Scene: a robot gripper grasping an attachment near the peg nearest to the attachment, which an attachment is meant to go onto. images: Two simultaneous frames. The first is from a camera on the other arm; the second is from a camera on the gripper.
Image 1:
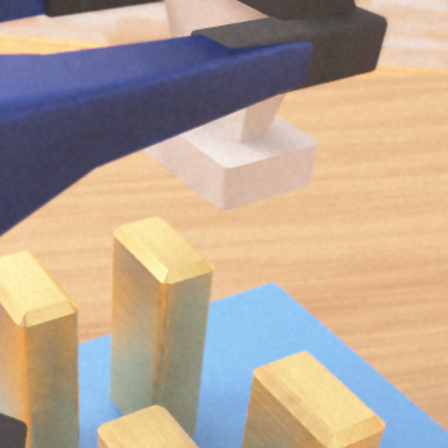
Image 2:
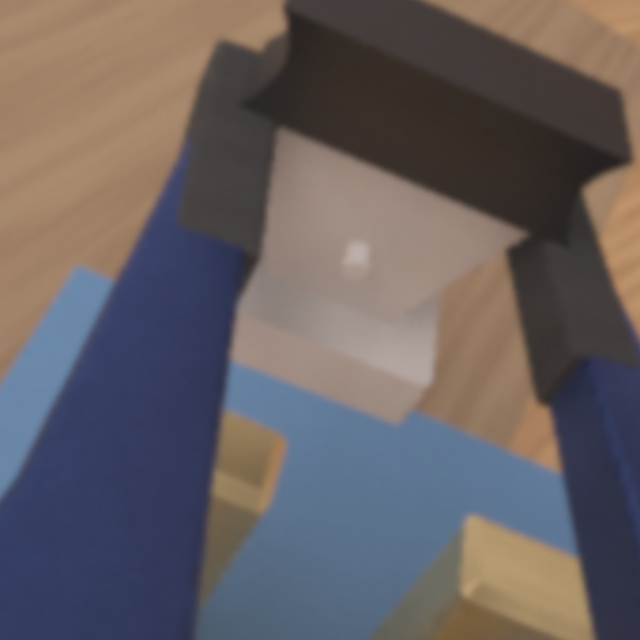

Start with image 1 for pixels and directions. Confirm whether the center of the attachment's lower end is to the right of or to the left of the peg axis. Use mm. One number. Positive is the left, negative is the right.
-10
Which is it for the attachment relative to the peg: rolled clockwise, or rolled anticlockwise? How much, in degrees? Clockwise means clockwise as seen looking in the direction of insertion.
2.1 degrees anticlockwise
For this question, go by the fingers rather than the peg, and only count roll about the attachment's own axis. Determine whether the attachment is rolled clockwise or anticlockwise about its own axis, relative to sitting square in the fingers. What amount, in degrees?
7.6 degrees clockwise
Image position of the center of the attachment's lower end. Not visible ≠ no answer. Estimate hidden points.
(219, 162)
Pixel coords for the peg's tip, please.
(163, 241)
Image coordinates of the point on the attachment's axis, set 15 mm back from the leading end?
(226, 87)
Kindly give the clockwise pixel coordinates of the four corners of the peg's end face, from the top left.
(122, 225), (158, 215), (205, 259), (168, 269)
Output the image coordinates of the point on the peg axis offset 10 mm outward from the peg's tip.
(165, 198)
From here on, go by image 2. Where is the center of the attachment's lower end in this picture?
(308, 322)
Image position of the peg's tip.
(208, 435)
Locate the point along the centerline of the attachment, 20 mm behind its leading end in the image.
(366, 222)
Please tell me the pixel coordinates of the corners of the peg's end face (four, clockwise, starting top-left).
(157, 383), (278, 434), (261, 489), (133, 436)
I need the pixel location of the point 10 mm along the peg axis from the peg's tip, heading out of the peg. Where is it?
(232, 391)
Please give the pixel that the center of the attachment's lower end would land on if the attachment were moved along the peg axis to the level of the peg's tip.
(261, 403)
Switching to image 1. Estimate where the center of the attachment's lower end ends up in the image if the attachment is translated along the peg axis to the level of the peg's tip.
(210, 245)
